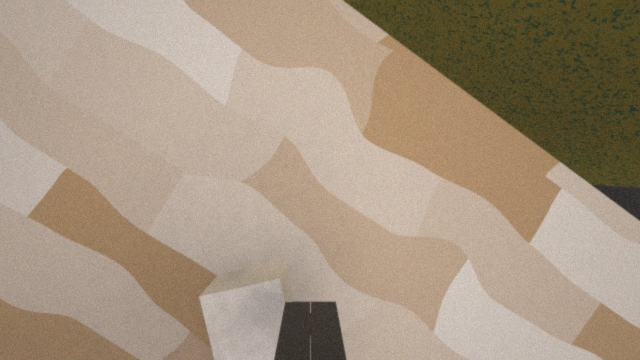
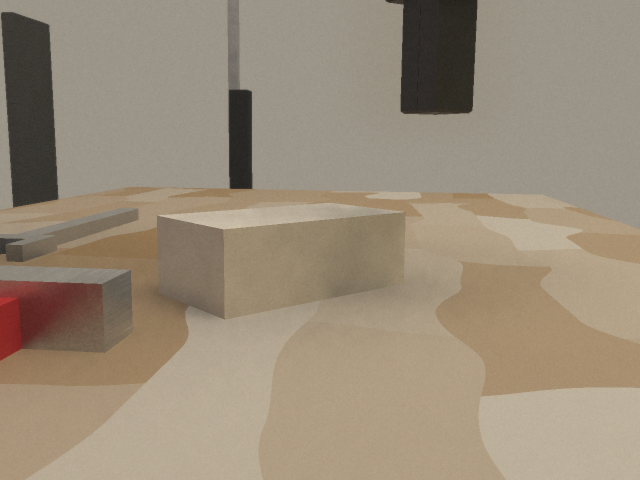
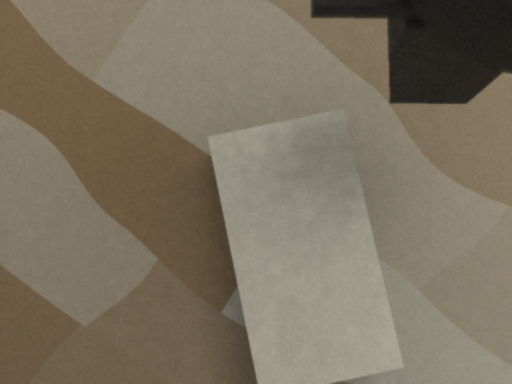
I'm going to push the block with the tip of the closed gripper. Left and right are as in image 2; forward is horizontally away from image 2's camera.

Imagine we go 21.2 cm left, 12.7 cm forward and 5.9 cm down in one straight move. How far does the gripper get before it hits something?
All the way
